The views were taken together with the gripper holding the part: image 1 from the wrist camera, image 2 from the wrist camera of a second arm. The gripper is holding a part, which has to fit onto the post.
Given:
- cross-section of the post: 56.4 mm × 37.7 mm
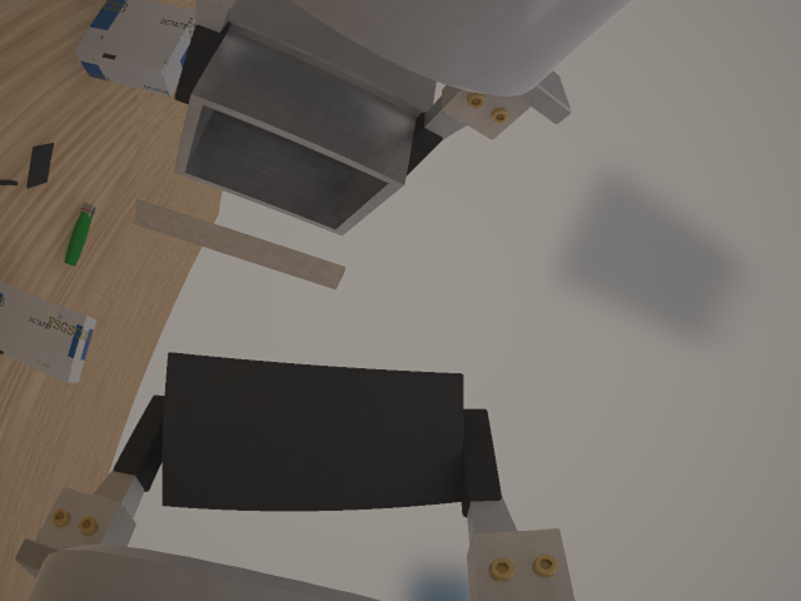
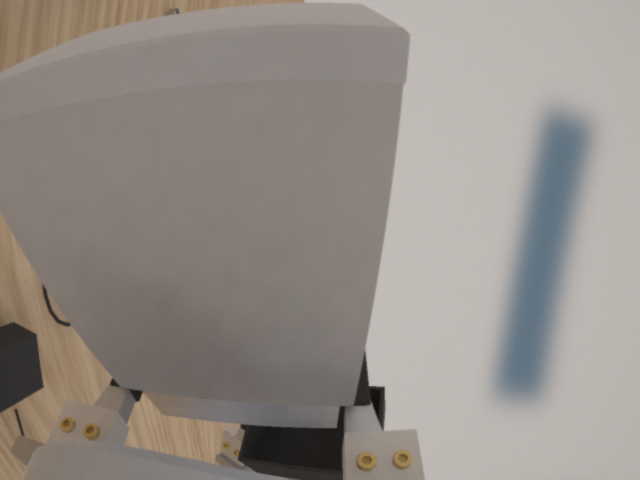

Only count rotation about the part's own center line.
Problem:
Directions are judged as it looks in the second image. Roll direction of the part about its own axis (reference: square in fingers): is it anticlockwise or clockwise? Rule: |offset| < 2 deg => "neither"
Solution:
Anticlockwise
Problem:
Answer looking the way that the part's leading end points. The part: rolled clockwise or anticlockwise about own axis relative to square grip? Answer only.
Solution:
Clockwise
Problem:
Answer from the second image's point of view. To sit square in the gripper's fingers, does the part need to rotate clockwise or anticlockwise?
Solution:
Clockwise
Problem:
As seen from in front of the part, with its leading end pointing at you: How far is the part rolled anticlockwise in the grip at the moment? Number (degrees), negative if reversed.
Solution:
24
